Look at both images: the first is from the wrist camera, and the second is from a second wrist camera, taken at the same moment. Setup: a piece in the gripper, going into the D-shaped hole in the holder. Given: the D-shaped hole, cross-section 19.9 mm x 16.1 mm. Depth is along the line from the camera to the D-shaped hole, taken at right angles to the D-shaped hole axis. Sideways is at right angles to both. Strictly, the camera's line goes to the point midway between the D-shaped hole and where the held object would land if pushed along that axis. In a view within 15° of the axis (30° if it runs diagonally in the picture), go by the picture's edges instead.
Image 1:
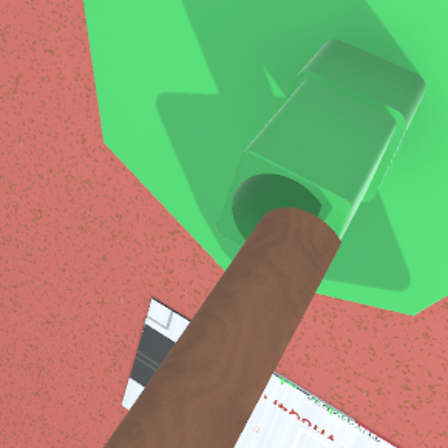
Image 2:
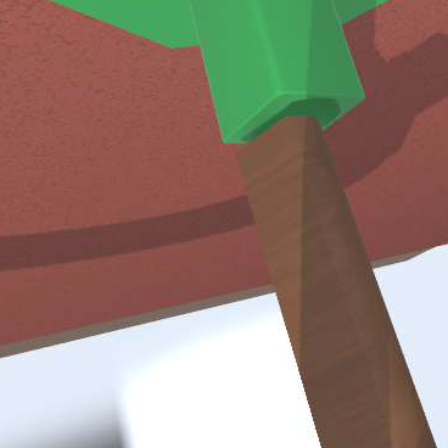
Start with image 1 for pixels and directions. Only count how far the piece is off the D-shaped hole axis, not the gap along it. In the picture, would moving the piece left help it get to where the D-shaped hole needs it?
Yes
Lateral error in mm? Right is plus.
5.9 mm
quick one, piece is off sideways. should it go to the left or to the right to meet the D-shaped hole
to the left
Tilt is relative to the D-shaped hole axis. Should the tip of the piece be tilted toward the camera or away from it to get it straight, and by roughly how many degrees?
Away from the camera, 4°
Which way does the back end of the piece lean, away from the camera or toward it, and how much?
Away from the camera, 4 degrees.
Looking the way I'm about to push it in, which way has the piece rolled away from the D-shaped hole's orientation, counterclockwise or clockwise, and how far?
Clockwise, 12°.
